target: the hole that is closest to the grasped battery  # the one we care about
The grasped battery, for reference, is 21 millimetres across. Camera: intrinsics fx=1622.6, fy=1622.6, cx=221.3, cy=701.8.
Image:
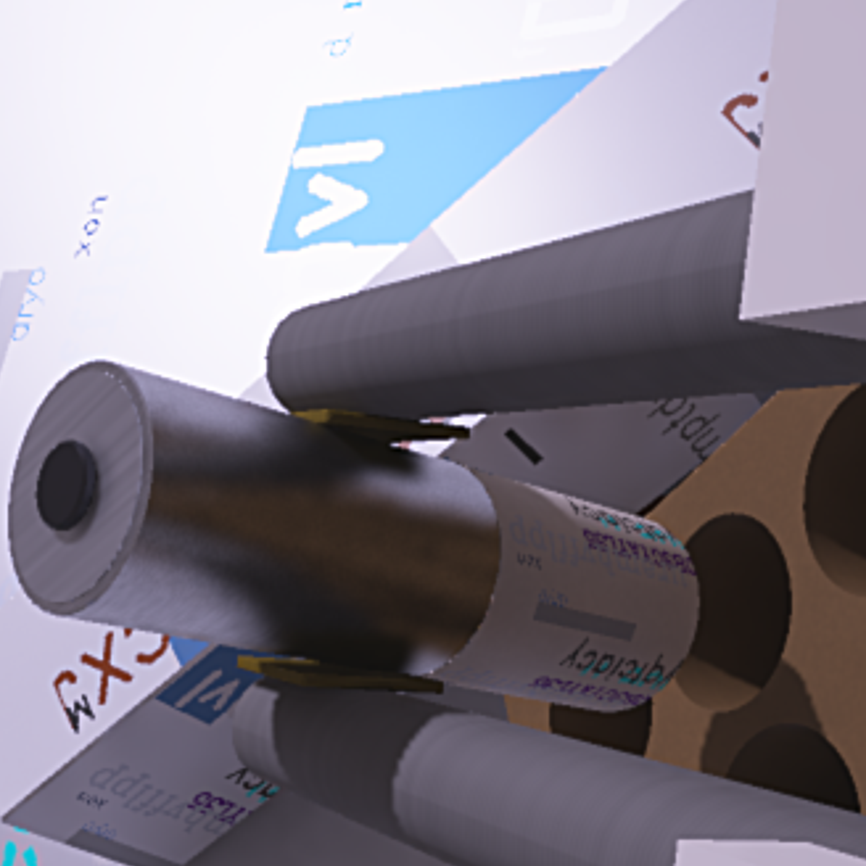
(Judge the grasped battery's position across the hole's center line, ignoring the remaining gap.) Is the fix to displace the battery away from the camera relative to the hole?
Yes
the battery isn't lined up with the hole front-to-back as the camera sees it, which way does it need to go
back, away from the camera
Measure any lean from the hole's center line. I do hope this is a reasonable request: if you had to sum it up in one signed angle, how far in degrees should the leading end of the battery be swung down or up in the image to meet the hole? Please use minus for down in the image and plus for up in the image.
+6°
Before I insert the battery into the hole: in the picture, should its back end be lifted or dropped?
Dropped
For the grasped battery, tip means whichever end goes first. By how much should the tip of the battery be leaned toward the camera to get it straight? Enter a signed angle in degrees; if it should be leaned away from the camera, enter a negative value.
16°
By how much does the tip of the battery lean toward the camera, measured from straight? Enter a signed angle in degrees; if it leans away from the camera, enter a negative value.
-16°
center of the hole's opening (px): (723, 612)
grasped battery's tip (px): (618, 614)
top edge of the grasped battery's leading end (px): (633, 518)
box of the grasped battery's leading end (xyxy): [542, 518, 701, 711]
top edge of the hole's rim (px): (733, 512)
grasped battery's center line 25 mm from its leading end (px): (457, 577)
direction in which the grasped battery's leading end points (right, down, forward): [0.78, 0.11, 0.62]
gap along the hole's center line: 15.3 mm
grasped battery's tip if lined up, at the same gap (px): (607, 603)
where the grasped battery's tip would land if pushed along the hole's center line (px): (734, 623)
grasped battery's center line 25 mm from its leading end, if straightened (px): (411, 598)
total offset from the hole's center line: 2.4 mm
